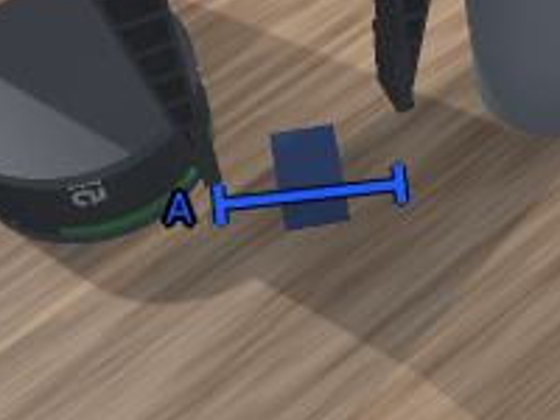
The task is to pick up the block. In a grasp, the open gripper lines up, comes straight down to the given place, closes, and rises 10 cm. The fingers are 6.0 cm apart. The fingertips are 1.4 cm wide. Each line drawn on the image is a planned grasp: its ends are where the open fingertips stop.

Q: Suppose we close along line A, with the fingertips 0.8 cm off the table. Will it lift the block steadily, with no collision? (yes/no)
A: yes
